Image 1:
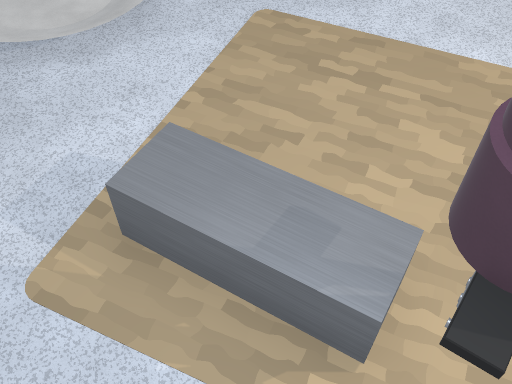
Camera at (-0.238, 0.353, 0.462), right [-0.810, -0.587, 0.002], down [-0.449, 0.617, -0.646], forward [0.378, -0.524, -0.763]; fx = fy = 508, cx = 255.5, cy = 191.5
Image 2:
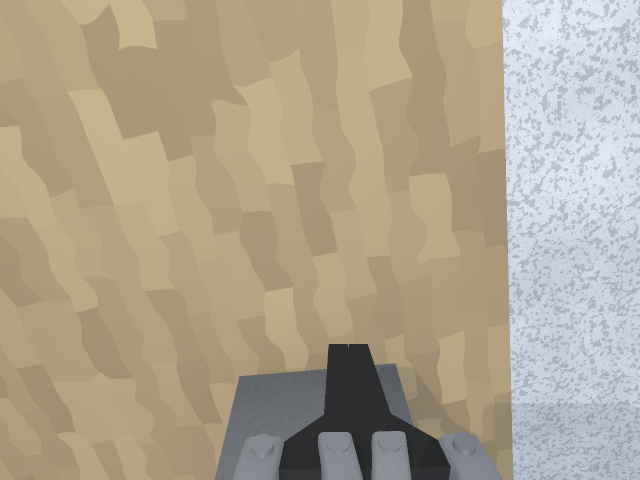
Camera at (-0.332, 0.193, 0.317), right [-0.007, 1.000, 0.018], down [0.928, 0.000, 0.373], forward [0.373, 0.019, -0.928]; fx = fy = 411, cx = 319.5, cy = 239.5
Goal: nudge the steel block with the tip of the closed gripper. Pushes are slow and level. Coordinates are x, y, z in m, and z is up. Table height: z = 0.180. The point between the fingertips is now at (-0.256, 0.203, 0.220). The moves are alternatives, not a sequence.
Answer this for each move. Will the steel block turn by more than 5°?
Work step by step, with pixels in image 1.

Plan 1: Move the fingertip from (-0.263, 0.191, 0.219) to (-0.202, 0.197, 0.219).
Center of mass: (258, 232)
Path: (478, 324) to (367, 272)
The line of the push goes through the center of mass.
That leaves almost no lever to turn it.
Answer: No.

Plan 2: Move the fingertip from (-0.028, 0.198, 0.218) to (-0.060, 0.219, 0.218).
Center of mass: (258, 232)
Path: (139, 143) to (152, 184)
Looking along the push, its line passes 0.053 m right of the center of mass.
Pushing on the right turns it counterclockwise.
Answer: Yes.
